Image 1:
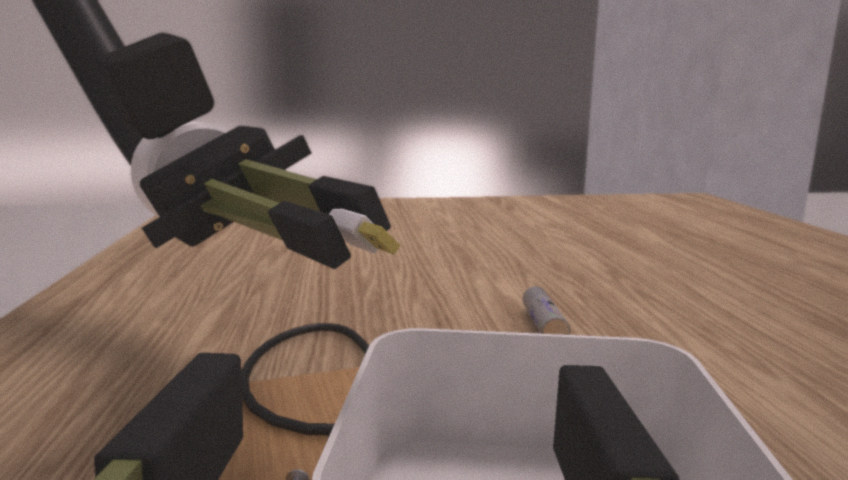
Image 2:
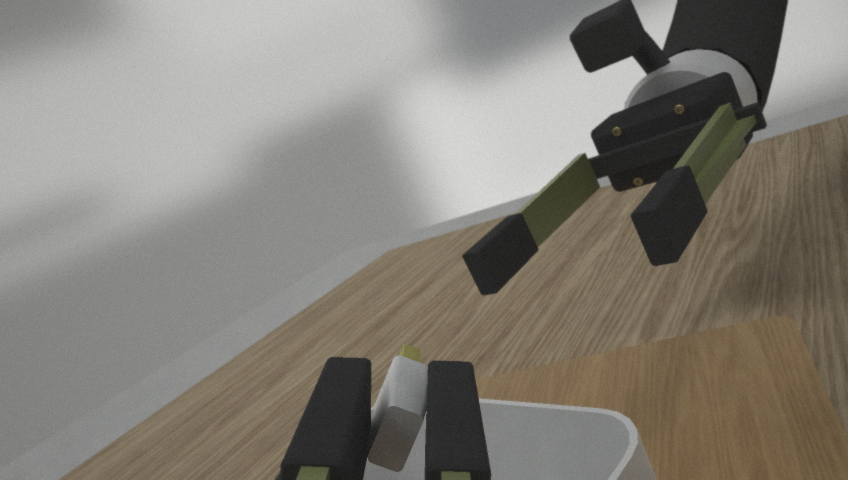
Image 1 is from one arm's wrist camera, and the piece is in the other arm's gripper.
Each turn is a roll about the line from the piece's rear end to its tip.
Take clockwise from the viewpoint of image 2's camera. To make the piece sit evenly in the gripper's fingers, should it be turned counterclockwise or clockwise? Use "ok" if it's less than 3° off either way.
counterclockwise
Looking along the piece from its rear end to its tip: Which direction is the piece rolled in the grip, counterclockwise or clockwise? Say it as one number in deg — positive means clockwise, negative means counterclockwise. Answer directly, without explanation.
+20
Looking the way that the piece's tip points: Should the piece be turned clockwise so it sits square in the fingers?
no
